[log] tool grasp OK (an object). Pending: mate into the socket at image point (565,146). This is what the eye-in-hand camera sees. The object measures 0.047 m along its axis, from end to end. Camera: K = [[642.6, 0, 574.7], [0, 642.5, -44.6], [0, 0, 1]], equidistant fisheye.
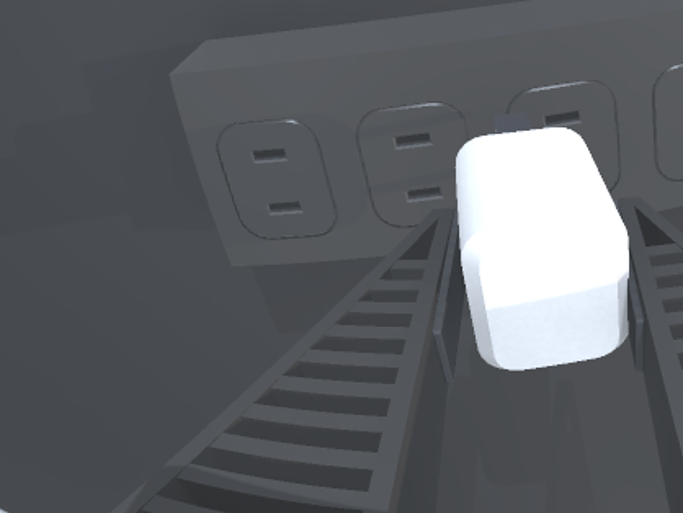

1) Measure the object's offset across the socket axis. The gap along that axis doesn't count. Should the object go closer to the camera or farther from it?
Farther

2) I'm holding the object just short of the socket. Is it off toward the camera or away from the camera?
It's off toward the camera.

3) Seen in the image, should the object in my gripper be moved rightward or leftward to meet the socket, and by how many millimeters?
Rightward, 10 mm

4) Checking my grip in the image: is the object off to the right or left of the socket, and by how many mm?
Left, 10 mm
